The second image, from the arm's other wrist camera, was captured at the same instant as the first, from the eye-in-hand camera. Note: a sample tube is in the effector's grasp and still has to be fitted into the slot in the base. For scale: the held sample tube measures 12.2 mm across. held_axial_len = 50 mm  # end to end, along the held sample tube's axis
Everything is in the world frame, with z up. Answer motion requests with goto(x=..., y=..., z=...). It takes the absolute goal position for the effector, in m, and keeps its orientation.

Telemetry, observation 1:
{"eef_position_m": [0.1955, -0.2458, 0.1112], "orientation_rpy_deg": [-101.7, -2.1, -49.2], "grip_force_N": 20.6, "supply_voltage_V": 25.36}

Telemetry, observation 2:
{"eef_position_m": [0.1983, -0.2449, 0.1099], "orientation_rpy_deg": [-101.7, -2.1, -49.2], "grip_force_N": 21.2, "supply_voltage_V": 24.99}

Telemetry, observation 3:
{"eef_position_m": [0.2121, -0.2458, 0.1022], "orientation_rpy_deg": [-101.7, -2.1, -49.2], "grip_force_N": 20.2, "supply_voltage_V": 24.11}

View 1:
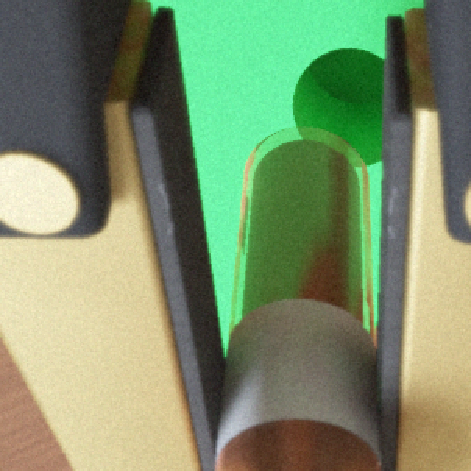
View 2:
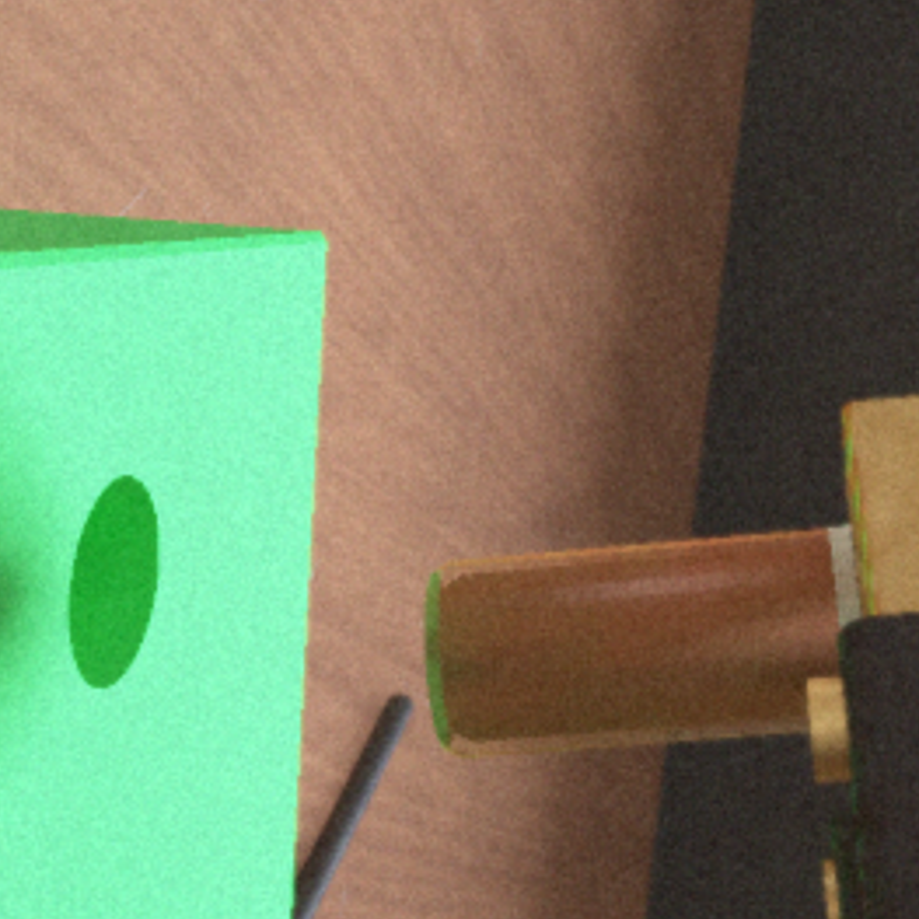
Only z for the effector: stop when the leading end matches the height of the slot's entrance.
goto(x=0.2121, y=-0.2458, z=0.0812)
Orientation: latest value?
[-101.7, -2.1, -49.2]
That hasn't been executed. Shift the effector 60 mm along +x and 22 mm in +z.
goto(x=0.2721, y=-0.2458, z=0.1242)
